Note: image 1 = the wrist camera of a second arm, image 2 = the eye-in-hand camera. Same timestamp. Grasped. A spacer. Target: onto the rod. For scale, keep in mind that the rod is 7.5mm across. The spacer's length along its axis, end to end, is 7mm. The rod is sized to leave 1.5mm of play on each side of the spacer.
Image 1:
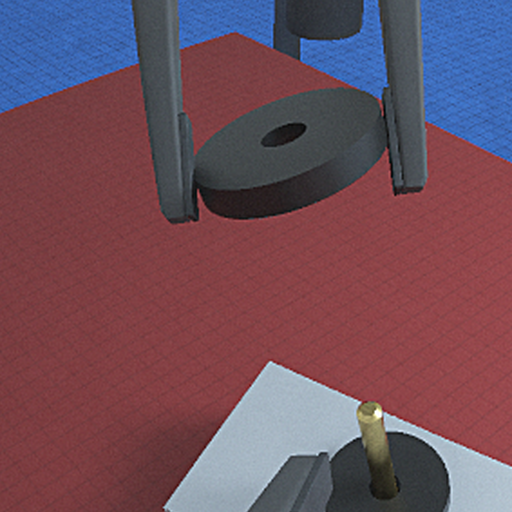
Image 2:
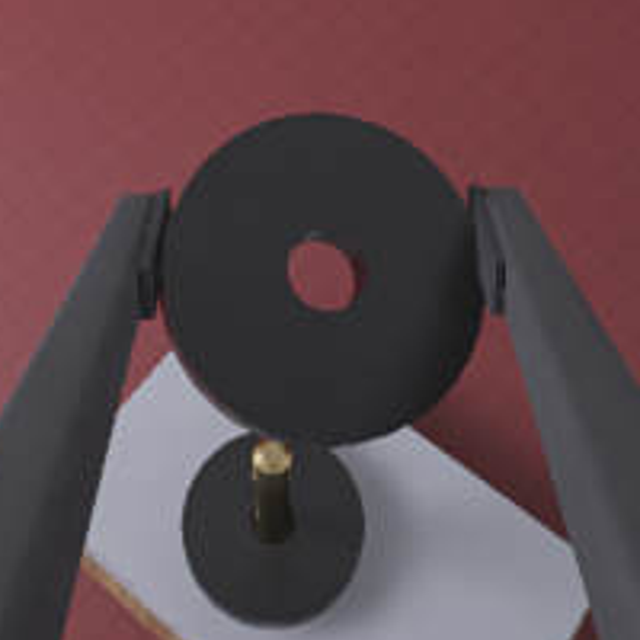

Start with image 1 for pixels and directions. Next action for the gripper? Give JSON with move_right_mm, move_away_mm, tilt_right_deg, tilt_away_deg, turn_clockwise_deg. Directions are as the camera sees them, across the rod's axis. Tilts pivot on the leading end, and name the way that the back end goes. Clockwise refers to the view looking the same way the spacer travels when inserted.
{"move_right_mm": 5.7, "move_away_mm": -6.7, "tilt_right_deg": 8, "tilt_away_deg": -17, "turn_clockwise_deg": 0}
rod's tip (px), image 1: (368, 409)
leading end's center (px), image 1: (294, 164)
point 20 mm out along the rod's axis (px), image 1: (360, 369)
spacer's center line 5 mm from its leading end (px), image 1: (287, 144)
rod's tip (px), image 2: (272, 453)
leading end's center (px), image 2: (316, 279)
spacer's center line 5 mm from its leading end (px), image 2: (324, 273)
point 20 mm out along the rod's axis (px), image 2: (272, 417)
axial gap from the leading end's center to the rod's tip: 90.0 mm
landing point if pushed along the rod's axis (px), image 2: (303, 485)
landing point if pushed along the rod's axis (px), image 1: (344, 394)
